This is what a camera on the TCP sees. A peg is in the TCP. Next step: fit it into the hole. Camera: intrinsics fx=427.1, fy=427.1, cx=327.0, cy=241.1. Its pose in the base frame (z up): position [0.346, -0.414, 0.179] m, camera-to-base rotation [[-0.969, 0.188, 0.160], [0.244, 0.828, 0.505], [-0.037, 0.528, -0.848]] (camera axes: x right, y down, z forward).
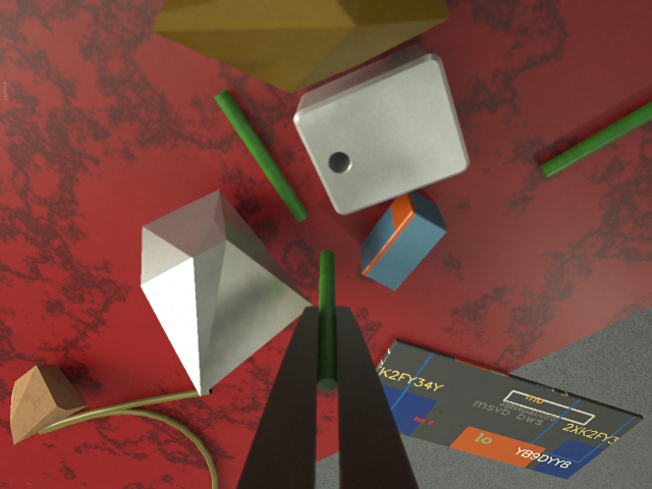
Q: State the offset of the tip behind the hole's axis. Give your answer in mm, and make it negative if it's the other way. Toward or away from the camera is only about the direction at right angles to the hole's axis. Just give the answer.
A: 41.8
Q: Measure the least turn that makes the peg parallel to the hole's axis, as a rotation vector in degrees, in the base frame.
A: [4, 1, 0]
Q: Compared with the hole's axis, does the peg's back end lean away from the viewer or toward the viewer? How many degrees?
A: Away, 3°
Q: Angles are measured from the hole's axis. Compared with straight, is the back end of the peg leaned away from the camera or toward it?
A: Away from the camera
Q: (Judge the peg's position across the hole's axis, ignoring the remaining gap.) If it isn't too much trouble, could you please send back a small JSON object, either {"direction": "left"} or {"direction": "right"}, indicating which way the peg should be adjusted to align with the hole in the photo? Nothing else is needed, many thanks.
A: {"direction": "right"}
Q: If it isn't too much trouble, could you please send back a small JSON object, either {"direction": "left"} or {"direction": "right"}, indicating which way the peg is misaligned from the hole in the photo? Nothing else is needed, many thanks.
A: {"direction": "left"}
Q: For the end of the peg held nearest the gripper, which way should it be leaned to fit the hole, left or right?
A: left
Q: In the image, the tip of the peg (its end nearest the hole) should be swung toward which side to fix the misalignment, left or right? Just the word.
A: right
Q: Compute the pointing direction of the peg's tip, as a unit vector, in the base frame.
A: [0.02, -0.07, -1.00]
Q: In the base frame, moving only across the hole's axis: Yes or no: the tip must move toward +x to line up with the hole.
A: No
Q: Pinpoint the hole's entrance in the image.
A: (339, 162)
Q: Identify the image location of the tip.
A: (327, 255)
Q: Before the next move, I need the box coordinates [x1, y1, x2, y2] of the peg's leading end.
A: [320, 249, 334, 261]
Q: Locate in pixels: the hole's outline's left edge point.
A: (328, 162)
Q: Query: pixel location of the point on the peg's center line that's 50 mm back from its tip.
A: (327, 346)
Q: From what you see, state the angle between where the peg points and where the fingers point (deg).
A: 0°
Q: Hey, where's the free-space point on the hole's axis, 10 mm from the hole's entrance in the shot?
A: (339, 173)
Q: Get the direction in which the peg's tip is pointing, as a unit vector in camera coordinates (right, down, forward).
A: [0.00, -0.58, 0.81]
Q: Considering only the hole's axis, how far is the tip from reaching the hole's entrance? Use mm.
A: 0.4 mm
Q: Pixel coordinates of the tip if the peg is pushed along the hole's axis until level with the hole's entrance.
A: (327, 254)
